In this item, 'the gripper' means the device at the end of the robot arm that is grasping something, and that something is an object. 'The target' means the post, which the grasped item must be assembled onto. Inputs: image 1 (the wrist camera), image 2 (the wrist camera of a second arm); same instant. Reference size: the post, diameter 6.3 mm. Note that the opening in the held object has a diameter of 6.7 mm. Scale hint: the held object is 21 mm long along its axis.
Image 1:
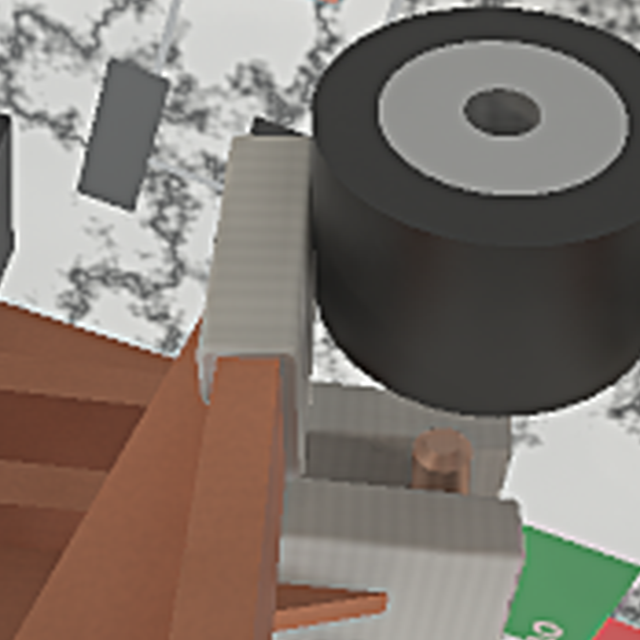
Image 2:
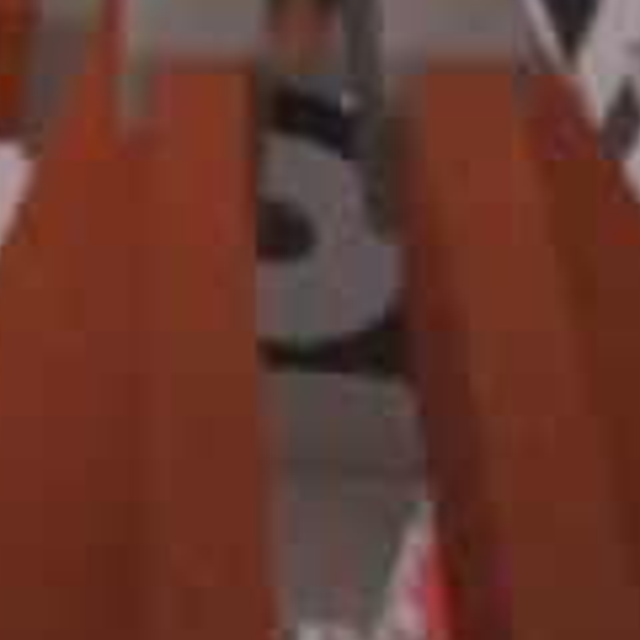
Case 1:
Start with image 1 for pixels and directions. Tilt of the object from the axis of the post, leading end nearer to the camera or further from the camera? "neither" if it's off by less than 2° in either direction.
Further
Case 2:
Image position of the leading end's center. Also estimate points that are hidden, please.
(485, 285)
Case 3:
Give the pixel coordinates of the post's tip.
(443, 440)
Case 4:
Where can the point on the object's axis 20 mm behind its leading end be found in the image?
(501, 124)
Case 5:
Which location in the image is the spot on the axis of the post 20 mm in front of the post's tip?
(454, 293)
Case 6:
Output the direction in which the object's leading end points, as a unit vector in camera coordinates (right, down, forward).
[-0.03, 0.78, 0.63]
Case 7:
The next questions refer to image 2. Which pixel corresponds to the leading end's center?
(273, 229)
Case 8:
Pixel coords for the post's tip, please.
(289, 49)
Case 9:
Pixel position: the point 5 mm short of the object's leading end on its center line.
(263, 274)
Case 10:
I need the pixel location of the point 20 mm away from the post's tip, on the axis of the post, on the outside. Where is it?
(277, 249)
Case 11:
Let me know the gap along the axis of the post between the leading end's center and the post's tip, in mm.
21 mm
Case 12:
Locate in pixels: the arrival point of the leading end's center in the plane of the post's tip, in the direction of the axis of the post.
(285, 20)
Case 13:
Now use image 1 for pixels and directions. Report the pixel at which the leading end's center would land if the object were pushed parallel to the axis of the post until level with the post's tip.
(471, 441)
